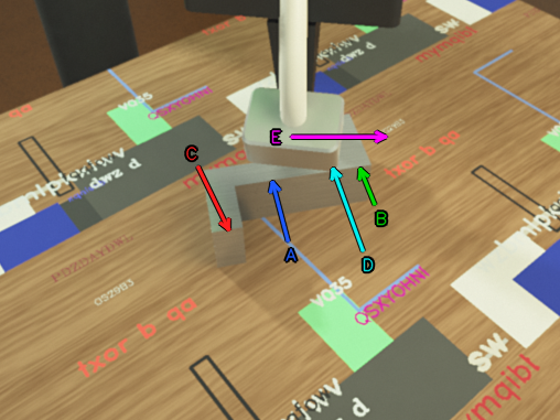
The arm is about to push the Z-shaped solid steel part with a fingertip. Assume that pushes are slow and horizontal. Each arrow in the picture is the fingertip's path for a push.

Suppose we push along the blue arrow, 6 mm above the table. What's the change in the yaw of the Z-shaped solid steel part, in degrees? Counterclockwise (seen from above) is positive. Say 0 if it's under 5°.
-21
